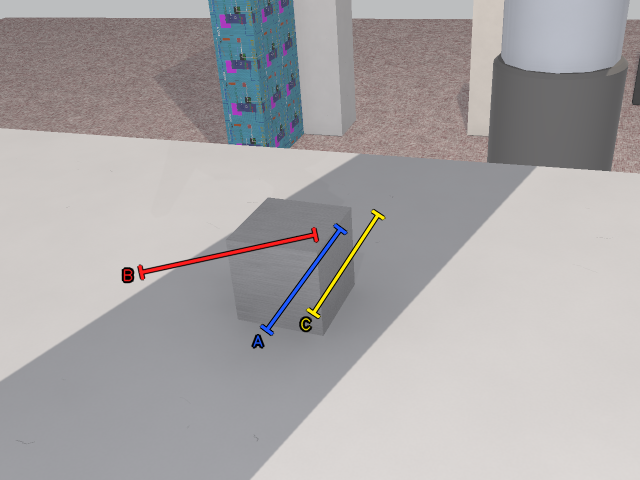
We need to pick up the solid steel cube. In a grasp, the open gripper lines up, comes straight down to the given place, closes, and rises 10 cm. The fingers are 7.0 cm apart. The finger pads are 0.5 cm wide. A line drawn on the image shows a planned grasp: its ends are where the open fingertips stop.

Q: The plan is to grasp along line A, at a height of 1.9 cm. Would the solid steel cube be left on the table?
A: No

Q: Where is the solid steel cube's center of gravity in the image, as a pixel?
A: (294, 263)
